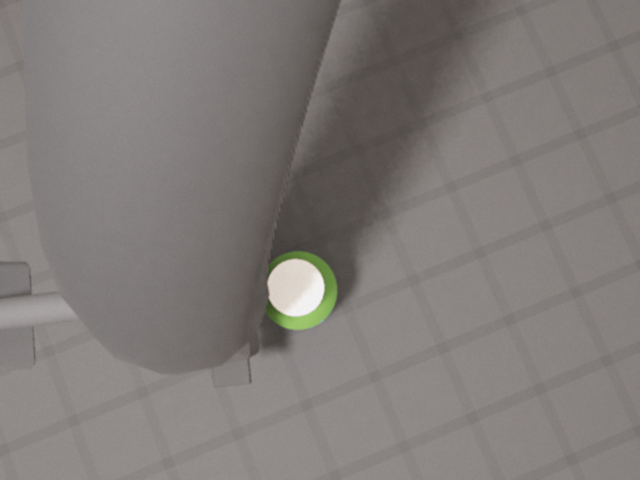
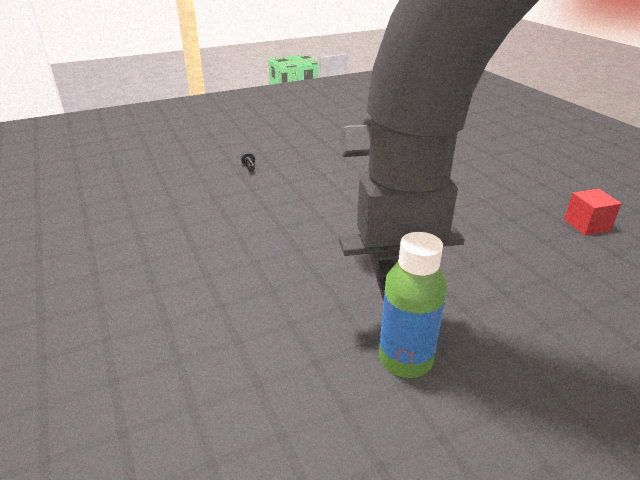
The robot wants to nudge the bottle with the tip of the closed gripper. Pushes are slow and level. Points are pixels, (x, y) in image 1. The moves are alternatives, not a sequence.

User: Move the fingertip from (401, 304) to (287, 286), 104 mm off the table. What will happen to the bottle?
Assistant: It starts to tip over.

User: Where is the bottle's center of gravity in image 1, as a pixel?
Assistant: (299, 292)

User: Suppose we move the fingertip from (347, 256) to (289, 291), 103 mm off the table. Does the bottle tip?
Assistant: Yes.
